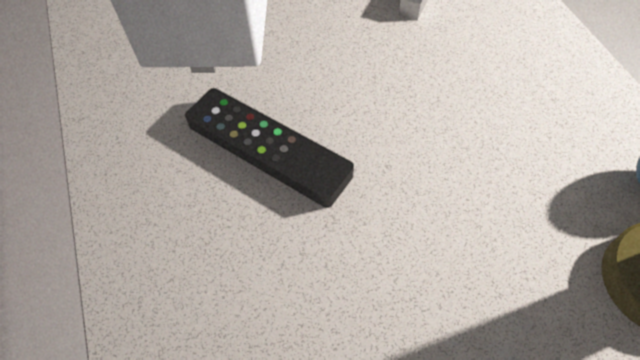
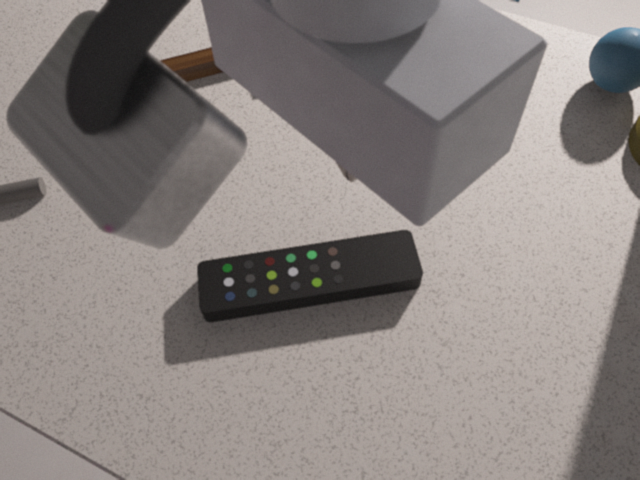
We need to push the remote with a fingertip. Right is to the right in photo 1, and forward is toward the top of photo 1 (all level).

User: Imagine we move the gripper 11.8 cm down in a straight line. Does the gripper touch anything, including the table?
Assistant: No.
